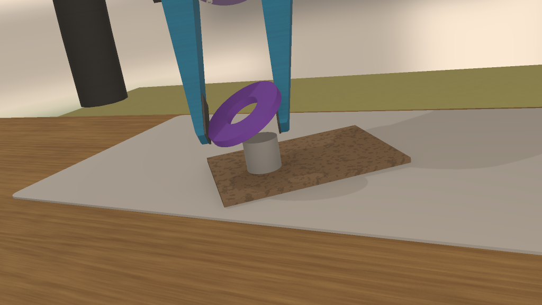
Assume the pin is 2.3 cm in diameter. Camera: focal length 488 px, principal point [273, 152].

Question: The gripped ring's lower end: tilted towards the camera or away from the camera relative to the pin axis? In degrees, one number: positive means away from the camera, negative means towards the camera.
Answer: 16

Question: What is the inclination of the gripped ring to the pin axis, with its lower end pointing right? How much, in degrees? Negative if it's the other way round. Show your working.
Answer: Lower end at [246, 116]
10 mm back along its center line: [237, 105]
If it were straight, that would be at [243, 101]
The difference has a component of 6.8 px left
At about 1.58 px/mm, that's 6.8 / 1.58 = 4.3 mm
Its top leans asin(4.3 / 10) = 25° that way, so its lower end points right
=> 25
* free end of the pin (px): [259, 137]
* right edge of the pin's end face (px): [276, 134]
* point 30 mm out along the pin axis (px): [251, 92]
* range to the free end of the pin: 31.7 cm
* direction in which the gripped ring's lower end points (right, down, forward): [0.53, 0.66, 0.53]
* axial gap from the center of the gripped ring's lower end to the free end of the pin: 15.2 mm
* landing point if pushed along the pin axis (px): [250, 138]
